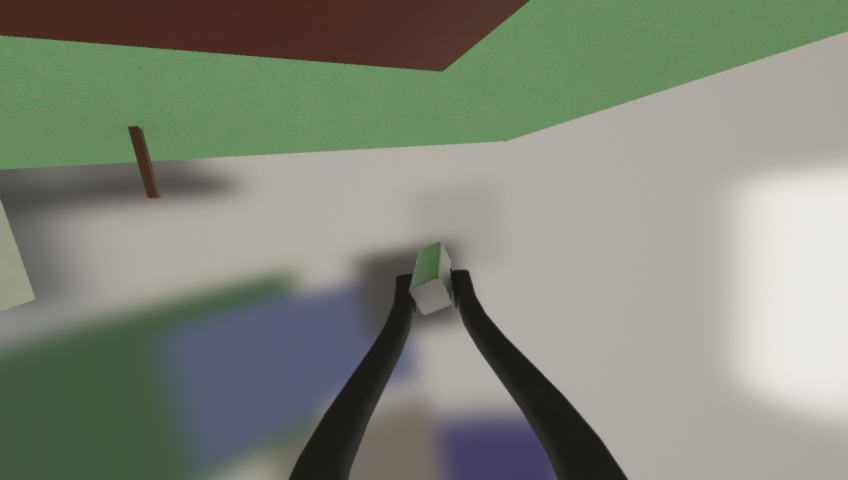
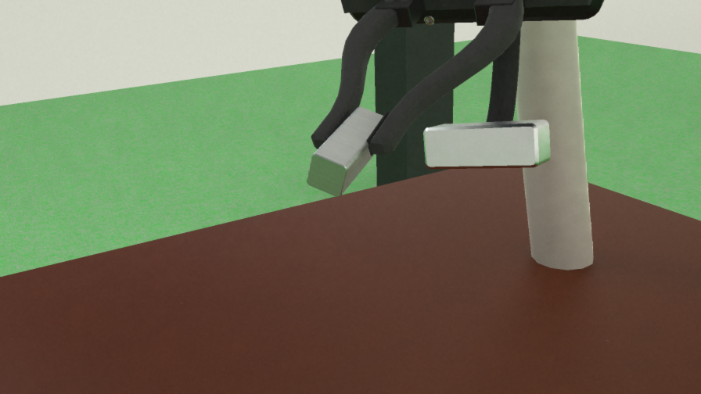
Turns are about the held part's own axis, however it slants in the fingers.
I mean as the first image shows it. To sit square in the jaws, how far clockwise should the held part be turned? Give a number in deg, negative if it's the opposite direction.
22
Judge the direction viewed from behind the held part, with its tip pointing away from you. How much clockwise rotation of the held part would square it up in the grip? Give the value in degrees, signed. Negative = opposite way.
22
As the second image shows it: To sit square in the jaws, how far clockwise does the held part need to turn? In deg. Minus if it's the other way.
-22
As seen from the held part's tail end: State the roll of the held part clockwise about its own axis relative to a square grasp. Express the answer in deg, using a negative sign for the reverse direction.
-22
